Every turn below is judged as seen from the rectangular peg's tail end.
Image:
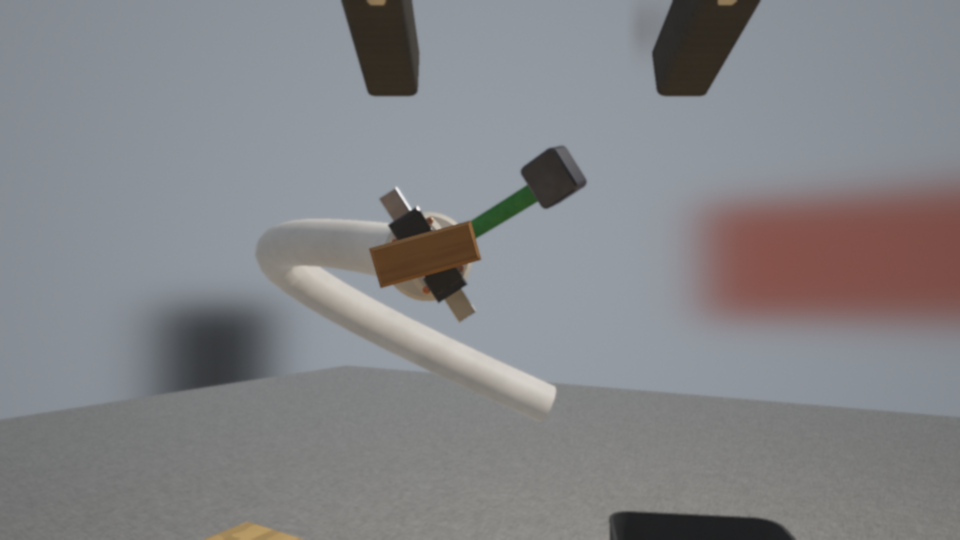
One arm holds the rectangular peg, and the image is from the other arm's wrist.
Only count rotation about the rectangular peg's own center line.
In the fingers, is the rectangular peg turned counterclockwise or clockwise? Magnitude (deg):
17.0° counterclockwise
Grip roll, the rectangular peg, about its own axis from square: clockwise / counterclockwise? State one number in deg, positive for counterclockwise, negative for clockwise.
17.0
